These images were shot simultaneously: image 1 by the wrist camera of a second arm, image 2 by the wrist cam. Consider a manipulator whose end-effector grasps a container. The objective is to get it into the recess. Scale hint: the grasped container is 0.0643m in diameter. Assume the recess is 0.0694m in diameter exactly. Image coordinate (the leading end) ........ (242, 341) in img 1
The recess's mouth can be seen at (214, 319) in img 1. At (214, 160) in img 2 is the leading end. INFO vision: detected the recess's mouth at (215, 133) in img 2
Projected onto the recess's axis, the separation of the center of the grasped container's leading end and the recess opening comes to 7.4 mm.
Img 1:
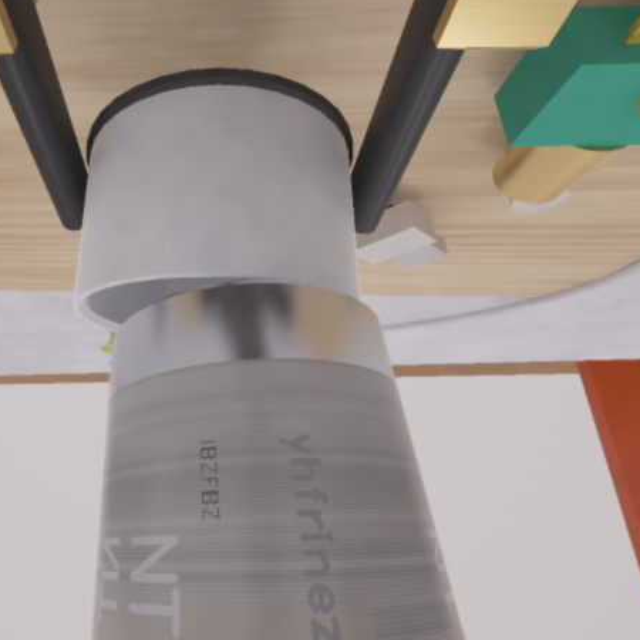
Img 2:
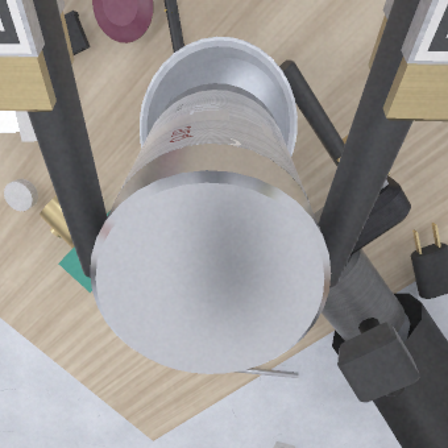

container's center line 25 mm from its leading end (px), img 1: (252, 446)
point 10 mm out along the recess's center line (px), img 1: (213, 356)
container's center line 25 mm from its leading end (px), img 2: (213, 179)

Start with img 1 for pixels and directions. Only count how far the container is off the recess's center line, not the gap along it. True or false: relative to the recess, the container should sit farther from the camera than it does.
True

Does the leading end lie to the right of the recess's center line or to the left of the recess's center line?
right

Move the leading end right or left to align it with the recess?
left
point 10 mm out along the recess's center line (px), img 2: (213, 134)
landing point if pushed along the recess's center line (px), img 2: (215, 159)
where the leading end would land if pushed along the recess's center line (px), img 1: (242, 312)

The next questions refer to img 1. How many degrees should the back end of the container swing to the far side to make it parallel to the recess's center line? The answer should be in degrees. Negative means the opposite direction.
13
